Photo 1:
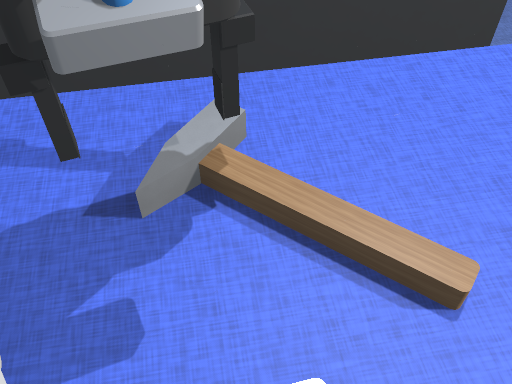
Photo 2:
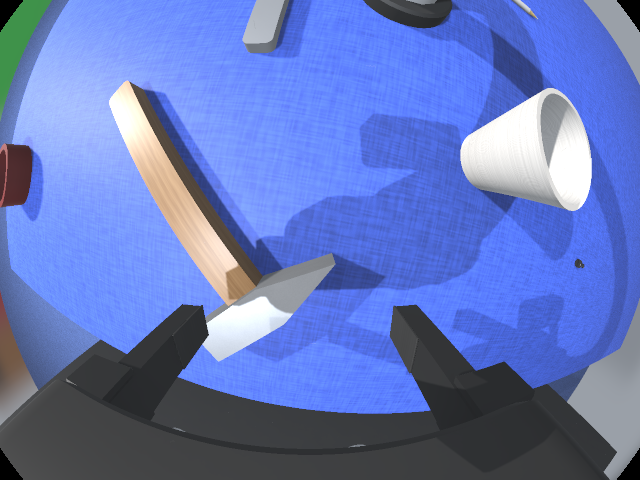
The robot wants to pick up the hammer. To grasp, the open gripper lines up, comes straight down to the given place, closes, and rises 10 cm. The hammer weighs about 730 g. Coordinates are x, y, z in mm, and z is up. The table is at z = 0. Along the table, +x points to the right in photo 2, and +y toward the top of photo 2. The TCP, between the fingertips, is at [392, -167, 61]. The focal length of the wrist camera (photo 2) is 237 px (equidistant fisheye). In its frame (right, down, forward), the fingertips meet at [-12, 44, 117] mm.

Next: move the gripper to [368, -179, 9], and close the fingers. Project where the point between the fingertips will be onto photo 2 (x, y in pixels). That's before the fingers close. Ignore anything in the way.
[269, 302]

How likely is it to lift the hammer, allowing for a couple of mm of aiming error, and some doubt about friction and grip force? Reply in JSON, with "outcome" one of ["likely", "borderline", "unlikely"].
{"outcome": "borderline"}
